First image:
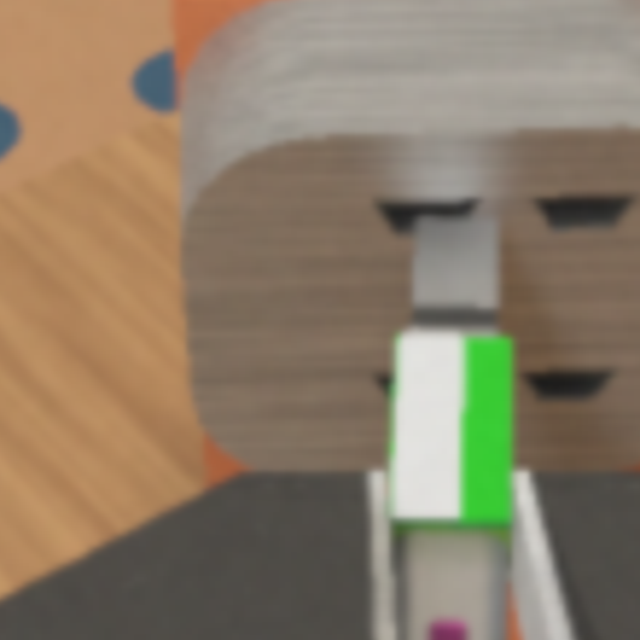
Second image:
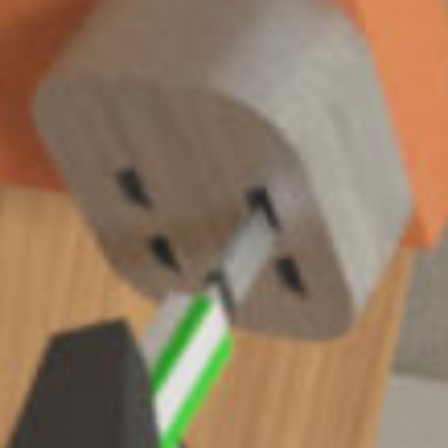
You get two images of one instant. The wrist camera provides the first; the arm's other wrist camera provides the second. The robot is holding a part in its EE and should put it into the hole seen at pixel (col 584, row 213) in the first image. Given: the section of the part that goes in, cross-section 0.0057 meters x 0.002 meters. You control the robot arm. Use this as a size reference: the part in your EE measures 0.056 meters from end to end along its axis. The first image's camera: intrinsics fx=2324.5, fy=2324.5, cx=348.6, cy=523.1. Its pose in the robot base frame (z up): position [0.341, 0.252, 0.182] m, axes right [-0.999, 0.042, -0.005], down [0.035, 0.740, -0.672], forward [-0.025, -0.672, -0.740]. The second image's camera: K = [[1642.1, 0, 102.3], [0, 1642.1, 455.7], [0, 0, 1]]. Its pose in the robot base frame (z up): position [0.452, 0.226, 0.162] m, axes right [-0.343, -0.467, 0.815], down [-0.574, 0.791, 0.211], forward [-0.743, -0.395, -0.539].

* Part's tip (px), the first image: (457, 228)
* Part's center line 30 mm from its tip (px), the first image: (449, 533)
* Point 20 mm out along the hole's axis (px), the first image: (618, 415)
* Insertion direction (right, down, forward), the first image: [-0.04, -0.74, 0.67]
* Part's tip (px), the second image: (260, 223)
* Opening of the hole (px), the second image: (288, 275)
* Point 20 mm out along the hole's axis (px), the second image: (210, 415)
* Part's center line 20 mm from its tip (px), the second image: (179, 356)
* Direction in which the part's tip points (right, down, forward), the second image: [0.46, -0.74, 0.48]
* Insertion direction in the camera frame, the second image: [0.47, -0.79, 0.40]
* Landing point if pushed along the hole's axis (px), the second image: (262, 220)
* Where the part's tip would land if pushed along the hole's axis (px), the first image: (456, 224)

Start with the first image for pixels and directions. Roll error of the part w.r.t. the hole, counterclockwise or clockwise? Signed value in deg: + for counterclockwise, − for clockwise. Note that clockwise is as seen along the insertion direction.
0

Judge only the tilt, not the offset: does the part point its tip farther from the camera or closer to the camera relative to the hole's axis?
Farther

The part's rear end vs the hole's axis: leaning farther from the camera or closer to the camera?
Closer

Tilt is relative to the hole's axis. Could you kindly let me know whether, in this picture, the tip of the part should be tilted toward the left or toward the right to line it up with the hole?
The tip should be tilted toward the left.

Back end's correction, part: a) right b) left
a

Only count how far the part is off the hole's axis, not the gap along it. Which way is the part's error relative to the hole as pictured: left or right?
Left

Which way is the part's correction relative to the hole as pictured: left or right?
Right

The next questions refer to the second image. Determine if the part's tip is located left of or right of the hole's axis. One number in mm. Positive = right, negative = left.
-5.5
